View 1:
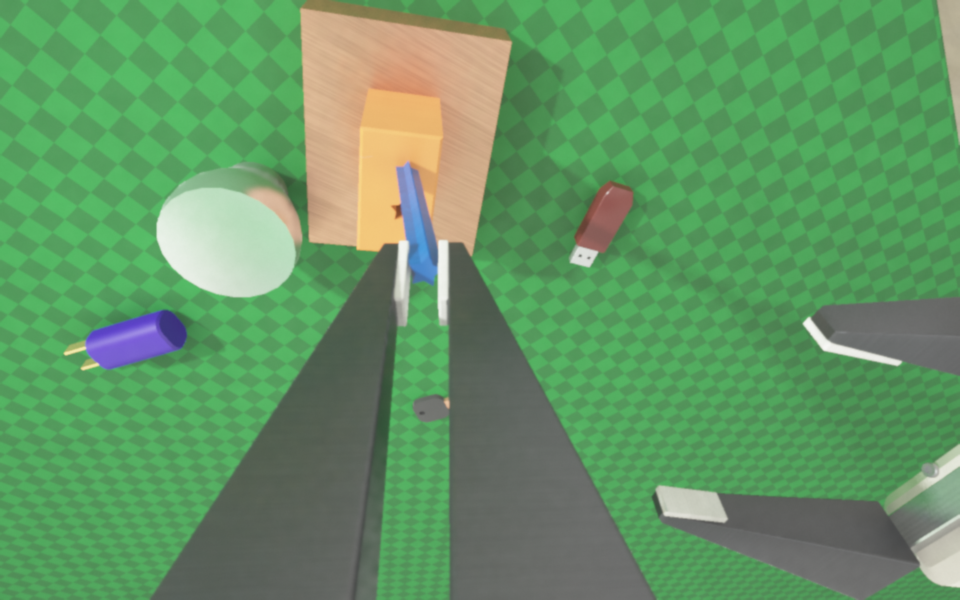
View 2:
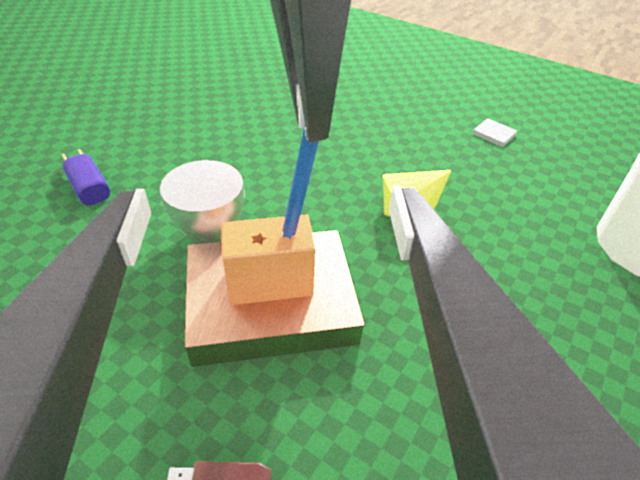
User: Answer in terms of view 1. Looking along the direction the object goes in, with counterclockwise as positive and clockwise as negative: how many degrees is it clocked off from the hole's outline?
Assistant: -5°
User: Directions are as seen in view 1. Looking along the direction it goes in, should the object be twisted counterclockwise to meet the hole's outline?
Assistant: Yes.
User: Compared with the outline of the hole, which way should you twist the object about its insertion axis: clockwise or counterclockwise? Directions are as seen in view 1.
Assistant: Twist it counterclockwise.
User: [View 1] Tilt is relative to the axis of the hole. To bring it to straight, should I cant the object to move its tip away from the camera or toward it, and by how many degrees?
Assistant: Tip toward the camera, 9°
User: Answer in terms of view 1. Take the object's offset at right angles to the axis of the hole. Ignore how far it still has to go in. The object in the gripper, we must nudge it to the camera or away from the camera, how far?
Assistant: Away from the camera, 16.4 mm.
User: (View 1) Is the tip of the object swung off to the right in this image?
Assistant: No.
